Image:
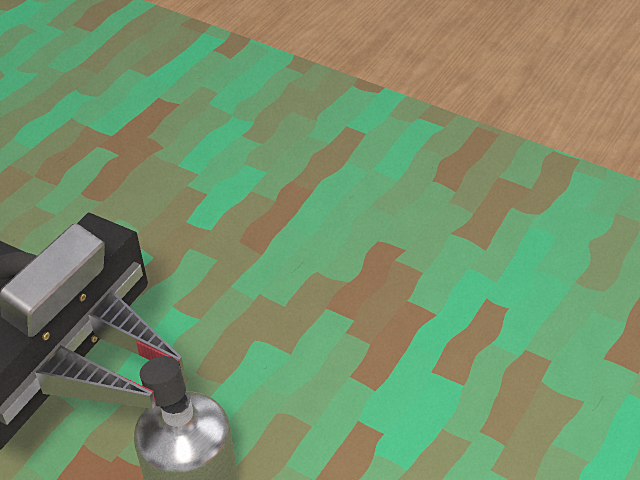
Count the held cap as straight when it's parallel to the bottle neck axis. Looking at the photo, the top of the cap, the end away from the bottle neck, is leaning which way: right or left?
left
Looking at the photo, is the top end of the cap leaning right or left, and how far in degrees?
Left, 4°
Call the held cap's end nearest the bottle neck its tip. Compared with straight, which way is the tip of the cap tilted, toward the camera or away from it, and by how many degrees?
Toward the camera, 11°
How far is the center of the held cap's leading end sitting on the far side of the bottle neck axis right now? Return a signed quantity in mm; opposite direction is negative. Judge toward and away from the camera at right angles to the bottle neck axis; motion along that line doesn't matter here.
-0.5
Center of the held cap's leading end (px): (166, 392)
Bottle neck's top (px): (175, 401)
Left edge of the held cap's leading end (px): (147, 398)
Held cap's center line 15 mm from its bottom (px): (160, 374)
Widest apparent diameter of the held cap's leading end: 40 px
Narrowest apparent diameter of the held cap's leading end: 26 px
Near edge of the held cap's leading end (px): (169, 405)
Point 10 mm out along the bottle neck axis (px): (173, 391)
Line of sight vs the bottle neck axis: 37 degrees
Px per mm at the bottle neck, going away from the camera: 1.4
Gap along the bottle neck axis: 11.1 mm
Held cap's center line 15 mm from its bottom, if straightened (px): (163, 377)
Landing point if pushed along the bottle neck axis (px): (169, 403)
